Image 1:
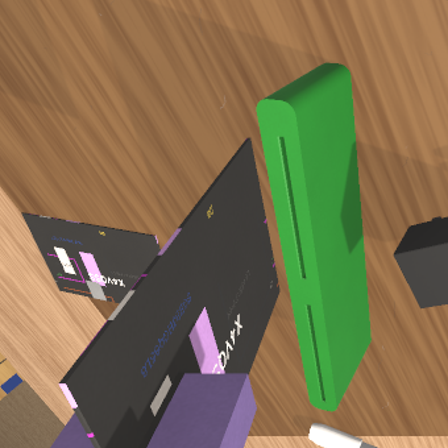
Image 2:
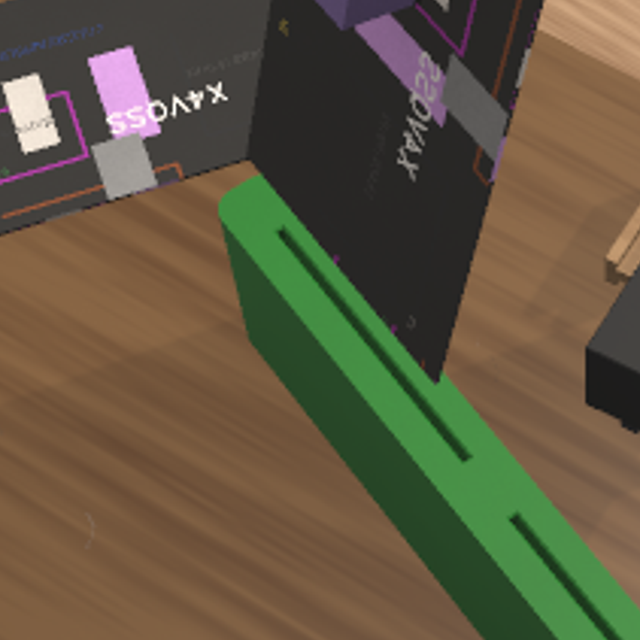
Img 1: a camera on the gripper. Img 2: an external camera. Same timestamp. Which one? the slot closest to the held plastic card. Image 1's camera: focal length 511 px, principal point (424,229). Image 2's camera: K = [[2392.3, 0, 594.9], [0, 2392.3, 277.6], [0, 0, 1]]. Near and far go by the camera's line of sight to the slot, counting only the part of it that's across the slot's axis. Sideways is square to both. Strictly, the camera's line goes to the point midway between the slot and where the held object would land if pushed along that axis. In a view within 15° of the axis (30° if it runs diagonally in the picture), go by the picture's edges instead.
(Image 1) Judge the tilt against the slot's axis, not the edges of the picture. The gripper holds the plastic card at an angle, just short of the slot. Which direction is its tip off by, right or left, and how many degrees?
Left, 11 degrees
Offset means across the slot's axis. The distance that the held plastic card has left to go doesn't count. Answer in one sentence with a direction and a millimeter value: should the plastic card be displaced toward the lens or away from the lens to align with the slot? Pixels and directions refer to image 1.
It should be displaced 4 mm away from the lens.
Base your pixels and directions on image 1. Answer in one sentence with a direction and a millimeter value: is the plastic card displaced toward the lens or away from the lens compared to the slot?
It is displaced 4 mm toward the lens.
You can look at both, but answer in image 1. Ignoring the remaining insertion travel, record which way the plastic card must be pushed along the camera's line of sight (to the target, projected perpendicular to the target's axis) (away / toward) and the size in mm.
Away, 4 mm
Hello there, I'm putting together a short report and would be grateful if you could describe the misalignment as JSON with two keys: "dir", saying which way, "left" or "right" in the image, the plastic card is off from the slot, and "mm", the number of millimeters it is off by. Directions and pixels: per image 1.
{"dir": "left", "mm": 5}
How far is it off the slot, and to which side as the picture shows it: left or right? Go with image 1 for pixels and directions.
5 mm to the left
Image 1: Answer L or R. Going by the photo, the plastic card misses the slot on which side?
L
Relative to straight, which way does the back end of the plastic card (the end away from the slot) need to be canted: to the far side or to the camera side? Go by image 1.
Far side
